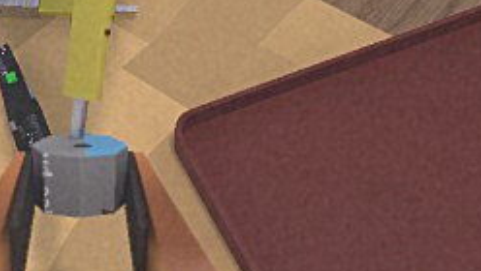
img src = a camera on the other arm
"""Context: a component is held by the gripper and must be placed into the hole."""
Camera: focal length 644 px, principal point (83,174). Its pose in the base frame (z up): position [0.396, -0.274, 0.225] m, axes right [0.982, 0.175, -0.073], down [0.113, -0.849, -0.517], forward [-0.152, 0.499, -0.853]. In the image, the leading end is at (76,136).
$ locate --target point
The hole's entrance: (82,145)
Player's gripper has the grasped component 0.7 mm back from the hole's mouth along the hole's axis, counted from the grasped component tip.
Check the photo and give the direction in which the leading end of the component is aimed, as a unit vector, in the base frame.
[-0.05, -0.74, -0.67]
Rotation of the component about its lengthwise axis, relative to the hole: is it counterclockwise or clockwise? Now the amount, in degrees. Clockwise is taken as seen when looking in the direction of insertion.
Can't tell exactly from this view: probably between 71.0 degrees clockwise and 13.0 degrees clockwise. I'd look again from closer, or from another side.
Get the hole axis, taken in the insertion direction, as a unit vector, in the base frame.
[0.07, -0.69, -0.73]
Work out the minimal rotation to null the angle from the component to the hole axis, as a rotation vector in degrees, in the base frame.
[4, -5, 5]
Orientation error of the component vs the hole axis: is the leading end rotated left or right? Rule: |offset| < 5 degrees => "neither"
left
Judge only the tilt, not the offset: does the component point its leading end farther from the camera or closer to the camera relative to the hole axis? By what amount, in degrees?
3.1 degrees closer
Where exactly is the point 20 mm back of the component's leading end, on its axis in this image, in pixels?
(86,58)
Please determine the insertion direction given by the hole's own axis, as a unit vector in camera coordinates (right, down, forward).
[0.00, 0.96, 0.27]
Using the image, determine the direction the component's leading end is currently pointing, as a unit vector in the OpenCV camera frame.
[-0.12, 0.97, 0.21]
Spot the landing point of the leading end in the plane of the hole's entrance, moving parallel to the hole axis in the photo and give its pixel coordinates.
(76,139)
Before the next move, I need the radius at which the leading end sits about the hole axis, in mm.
7
